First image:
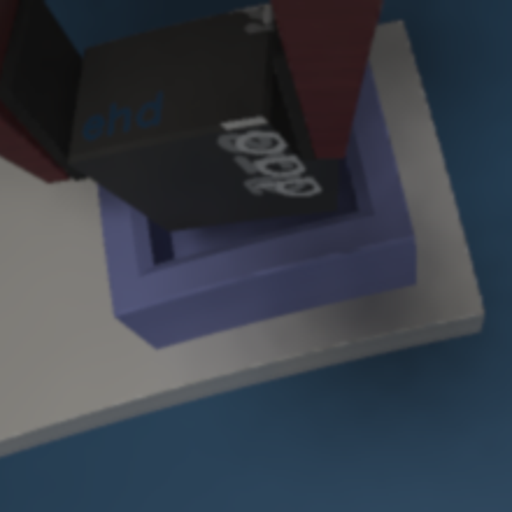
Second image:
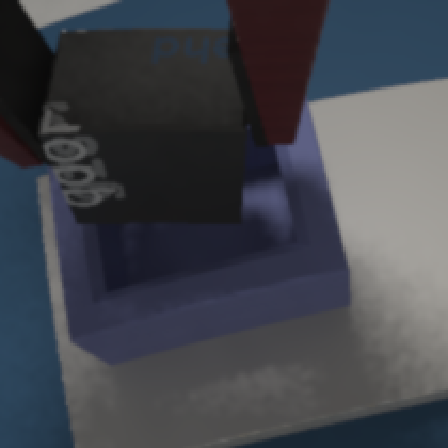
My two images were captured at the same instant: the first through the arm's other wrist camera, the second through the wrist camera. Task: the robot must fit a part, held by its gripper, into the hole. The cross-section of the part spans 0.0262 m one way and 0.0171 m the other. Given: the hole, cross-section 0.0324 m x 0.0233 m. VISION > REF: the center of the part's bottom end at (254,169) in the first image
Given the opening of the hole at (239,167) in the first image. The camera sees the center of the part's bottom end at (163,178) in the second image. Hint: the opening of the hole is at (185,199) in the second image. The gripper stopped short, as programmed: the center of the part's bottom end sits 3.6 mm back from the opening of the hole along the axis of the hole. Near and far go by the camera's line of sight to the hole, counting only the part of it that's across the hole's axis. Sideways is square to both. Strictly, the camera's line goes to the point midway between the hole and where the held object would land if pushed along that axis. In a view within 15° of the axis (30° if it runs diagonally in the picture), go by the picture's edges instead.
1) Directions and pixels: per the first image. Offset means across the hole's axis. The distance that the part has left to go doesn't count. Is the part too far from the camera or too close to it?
Too close to the camera, by 3.6 mm.
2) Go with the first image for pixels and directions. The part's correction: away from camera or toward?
Away from the camera.
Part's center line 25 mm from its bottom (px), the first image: (180,93)
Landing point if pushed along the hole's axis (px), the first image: (258,180)
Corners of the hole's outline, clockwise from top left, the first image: (132,136), (329,82), (358,206), (149,261)
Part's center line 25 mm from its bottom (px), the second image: (150,91)
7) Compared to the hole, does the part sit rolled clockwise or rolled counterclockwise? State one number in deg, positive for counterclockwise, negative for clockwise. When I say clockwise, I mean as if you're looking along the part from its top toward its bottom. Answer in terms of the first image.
-13
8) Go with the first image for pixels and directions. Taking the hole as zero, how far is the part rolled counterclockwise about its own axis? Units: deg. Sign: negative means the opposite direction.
-13
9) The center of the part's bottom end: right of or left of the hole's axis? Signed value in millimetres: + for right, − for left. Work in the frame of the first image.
1.8
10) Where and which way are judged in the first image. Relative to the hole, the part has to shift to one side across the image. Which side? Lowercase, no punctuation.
left
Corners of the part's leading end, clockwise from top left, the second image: (93,138), (242,138), (237,222), (82,222)
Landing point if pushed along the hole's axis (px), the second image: (168,187)
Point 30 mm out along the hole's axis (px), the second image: (135,108)
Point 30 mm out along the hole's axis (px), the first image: (189,59)
